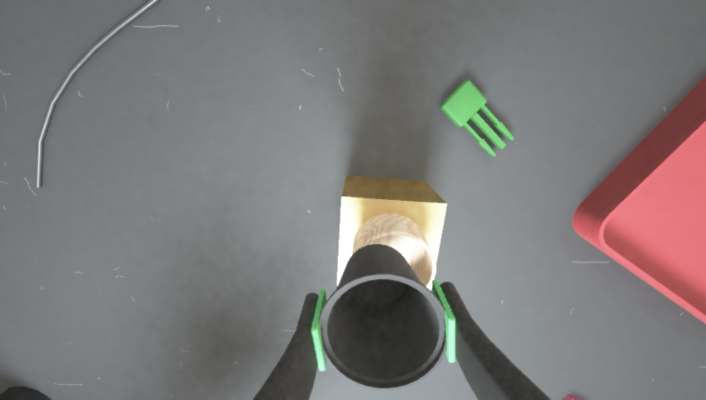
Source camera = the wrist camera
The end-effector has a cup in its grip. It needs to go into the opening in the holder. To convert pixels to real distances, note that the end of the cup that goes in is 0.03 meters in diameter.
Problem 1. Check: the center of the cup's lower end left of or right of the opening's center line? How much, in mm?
Left, 7.8 mm
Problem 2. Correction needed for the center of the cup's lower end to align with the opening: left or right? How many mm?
Right, 7.8 mm
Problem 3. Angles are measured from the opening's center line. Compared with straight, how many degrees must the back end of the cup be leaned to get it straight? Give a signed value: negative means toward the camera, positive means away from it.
+8°
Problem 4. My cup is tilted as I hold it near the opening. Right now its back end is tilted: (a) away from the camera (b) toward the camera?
b
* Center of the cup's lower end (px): (377, 275)
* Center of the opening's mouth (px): (393, 270)
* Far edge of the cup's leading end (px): (382, 304)
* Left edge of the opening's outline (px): (355, 275)
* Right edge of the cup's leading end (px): (410, 270)
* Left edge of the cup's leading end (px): (344, 279)
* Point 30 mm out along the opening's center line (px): (403, 317)
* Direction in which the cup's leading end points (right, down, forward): [0.04, -0.19, 0.98]
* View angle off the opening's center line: 34°
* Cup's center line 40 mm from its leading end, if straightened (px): (384, 349)
